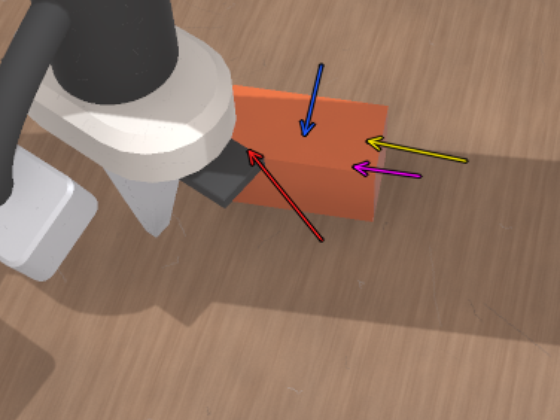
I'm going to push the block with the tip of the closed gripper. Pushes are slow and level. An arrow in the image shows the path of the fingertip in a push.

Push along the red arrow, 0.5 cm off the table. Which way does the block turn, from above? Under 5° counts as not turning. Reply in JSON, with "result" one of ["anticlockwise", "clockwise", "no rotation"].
{"result": "clockwise"}

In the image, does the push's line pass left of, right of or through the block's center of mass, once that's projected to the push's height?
Left of it

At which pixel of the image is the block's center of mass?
[303, 153]

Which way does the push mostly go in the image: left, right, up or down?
up

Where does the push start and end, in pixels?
From [321, 239] to [249, 151]
